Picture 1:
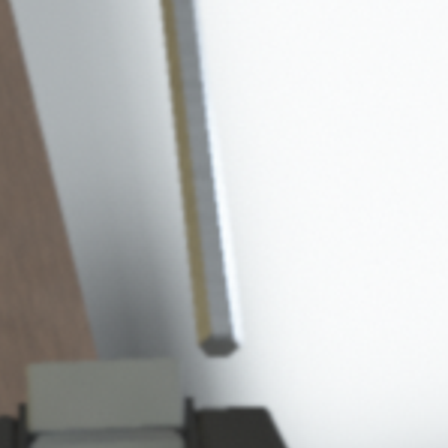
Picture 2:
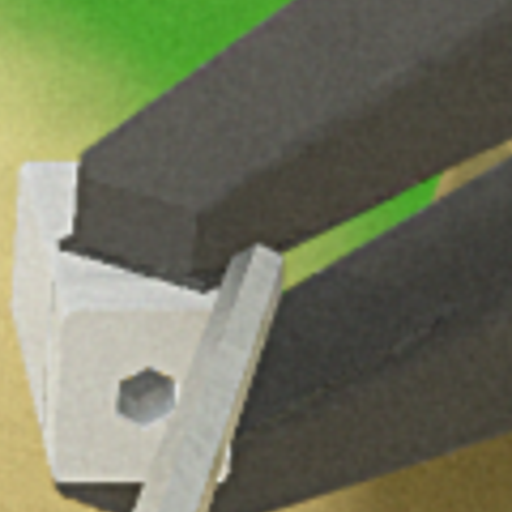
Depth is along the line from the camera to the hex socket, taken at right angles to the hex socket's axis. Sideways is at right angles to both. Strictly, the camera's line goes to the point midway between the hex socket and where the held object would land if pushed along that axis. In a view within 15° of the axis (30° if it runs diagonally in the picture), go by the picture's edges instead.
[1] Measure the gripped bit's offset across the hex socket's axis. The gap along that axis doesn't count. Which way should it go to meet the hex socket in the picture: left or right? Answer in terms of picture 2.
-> Left
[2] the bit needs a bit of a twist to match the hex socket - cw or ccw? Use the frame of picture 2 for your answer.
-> cw
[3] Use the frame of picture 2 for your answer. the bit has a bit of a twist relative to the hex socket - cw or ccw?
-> ccw
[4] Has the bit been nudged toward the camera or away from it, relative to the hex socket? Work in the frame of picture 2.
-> Toward it
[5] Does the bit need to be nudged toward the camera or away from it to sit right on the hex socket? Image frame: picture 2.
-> Away from it
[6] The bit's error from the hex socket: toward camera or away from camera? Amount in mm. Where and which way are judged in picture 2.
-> Toward camera, 5.4 mm.
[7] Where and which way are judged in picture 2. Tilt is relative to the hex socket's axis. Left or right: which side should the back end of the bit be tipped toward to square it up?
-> Right
